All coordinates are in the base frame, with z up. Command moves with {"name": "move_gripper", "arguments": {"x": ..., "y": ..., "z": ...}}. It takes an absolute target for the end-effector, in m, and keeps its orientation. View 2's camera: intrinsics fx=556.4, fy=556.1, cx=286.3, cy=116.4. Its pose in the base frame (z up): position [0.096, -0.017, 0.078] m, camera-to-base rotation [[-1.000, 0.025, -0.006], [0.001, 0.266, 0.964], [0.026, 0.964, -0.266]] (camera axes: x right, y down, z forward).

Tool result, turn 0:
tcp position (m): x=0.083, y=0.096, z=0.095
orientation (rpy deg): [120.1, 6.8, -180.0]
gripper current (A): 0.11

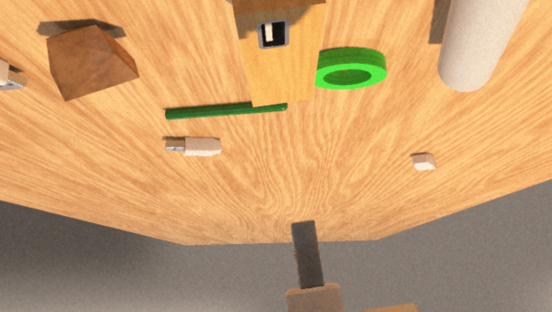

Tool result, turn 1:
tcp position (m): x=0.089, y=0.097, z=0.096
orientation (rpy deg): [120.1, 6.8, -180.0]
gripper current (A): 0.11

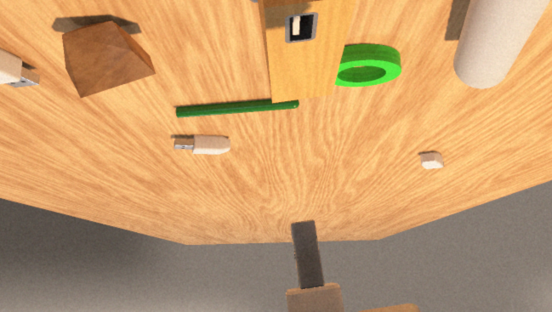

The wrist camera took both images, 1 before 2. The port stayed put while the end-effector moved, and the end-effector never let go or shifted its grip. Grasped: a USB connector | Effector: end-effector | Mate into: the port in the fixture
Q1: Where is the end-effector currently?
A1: x=0.089, y=0.097, z=0.096

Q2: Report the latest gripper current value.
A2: 0.11 A

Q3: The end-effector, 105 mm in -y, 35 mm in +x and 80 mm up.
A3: {"name": "move_gripper", "arguments": {"x": 0.124, "y": -0.008, "z": 0.176}}
